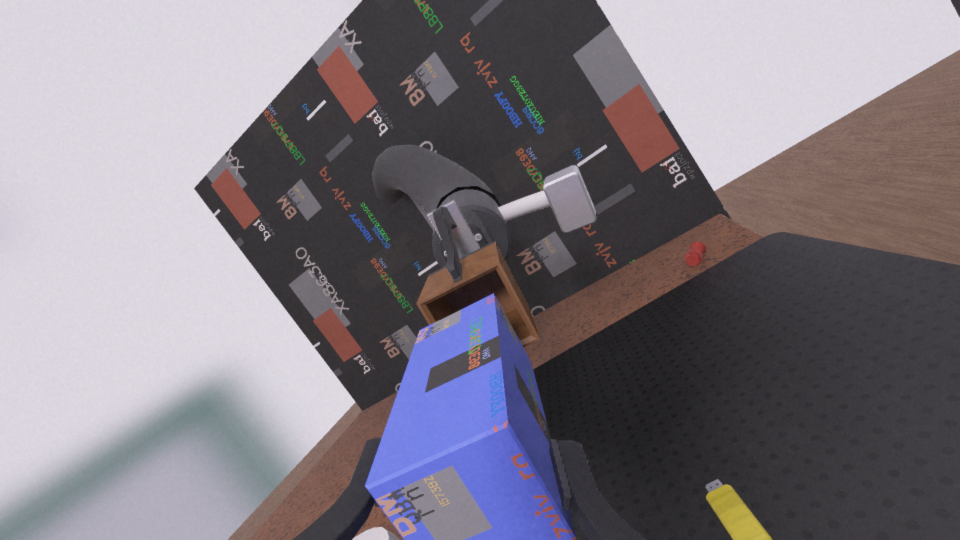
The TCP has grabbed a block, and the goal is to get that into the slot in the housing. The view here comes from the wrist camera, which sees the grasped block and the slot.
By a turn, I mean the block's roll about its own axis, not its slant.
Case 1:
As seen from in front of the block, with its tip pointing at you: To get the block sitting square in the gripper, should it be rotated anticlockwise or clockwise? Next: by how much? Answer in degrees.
28.8° anticlockwise
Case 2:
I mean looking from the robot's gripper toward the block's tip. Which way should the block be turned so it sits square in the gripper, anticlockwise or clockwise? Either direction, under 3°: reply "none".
clockwise
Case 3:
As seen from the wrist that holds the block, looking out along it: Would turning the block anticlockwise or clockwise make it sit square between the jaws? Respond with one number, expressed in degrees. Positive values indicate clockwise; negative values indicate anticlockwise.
28.8
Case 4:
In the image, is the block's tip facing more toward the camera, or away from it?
away
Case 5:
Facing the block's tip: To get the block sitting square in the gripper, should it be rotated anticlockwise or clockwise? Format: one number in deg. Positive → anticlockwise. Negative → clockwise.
28.8
